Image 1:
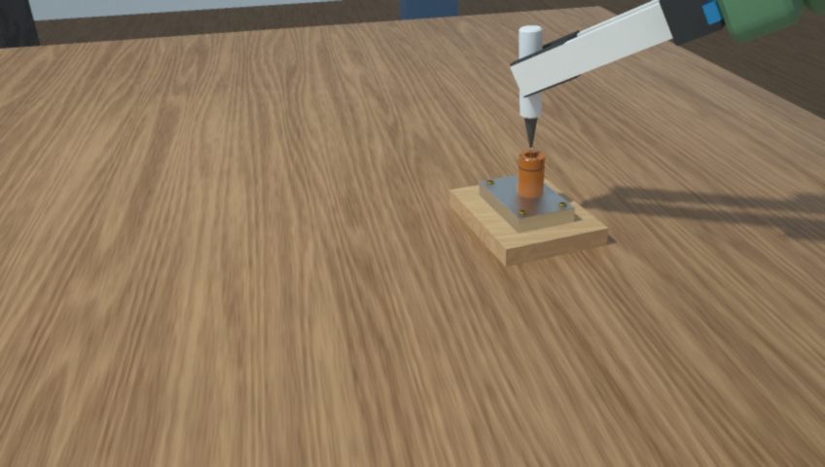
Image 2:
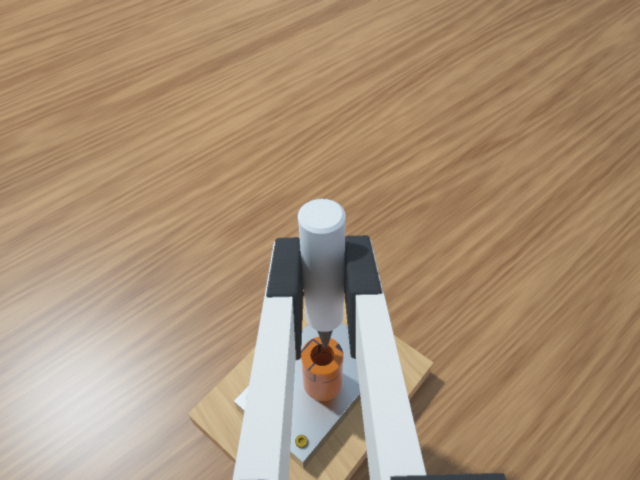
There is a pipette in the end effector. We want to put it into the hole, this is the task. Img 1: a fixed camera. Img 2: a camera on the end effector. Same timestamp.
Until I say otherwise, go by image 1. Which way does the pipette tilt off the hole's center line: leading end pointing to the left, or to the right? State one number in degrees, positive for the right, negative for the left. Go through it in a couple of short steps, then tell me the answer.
Leading end at (531, 147)
50 mm back along its center line: (530, 67)
If it were straight, that would be at (534, 67)
The difference has a component of 3.9 px to the left
At about 1.72 px/mm, that's 3.9 / 1.72 = 2.3 mm
Its back end leans asin(2.3 / 50) = 3° that way, so its leading end points to the right
Final answer: 3
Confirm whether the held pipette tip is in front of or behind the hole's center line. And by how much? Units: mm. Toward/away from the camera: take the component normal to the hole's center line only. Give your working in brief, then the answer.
Image 1: leading end at (531, 147), hole at (531, 155)
Image 2: leading end at (325, 346), hole at (322, 354)
Let g be the gap along the axis, d the offset away from image 1's camera, and s the offset to the right in image 1
s ≈ -0.8 mm
In image 1 it looks 4.8 mm out along the axis: 0.92 g + 0.38 d = 4.8
In image 2 it looks 1.3 mm across the axis (right is positive): 0.93 d + 0.36 s = 1.3
Solving: g = 4.5 mm, d = 1.7 mm
Final answer: 1.7 mm behind
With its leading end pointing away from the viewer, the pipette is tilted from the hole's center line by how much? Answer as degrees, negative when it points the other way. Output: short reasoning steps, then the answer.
If it were straight, the pipette would be seen about 68° from end-on
It's seen about 68° from end-on
Its back end leans 68 - 68 = 0°
Final answer: 0
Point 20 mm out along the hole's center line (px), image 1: (533, 124)
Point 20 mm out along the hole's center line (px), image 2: (322, 329)
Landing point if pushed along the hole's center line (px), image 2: (325, 351)
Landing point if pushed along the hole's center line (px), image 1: (530, 153)
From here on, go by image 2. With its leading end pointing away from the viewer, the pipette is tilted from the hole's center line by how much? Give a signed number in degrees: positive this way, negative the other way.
-3
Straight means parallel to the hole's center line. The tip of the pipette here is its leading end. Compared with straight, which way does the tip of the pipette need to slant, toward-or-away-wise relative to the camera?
Away from the camera
